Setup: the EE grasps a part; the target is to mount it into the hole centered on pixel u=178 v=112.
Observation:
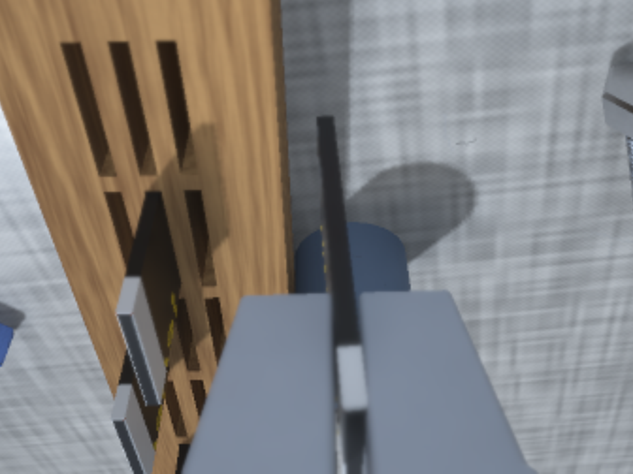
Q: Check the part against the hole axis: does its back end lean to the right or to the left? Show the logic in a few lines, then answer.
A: Leading end at (326, 176)
30 mm back along its center line: (352, 433)
If it were straight, that would be at (335, 422)
The difference has a component of 20.4 px to the right
At about 10.46 px/mm, that's 20.4 / 10.46 = 2.0 mm
Its back end leans asin(2.0 / 30) = 4° that way, so its leading end points to the left
So: Right
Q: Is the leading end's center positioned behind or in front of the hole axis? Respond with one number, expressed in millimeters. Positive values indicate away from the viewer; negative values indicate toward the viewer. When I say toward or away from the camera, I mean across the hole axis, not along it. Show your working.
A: Leading end at (326, 176), hole at (178, 112)
Gap along the axis ≈ 7.5 mm
Pushed straight in, it lands at (325, 134)
Its miss has a component of 11.2 px away from the viewer
Scale that way ≈ 5.29 px/mm
Offset = 11.2 / 5.29 = 2.1 mm
So: 2.1
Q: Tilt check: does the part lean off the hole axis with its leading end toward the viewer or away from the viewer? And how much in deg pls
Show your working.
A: Leading end at (326, 176)
30 mm back along its center line: (352, 433)
If it were straight, that would be at (335, 422)
The difference has a component of 13.2 px away from the viewer
At about 5.12 px/mm, that's 13.2 / 5.12 = 2.6 mm
Its back end leans asin(2.6 / 30) = 5° that way, so its leading end points toward the viewer
So: Toward, 5 degrees
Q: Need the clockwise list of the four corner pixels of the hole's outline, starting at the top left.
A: (155, 40), (176, 40), (198, 174), (180, 175)
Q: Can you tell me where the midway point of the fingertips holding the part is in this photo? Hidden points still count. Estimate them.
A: (347, 357)
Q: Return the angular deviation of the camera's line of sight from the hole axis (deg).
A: 44 degrees
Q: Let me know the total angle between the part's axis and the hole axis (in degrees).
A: 6 degrees
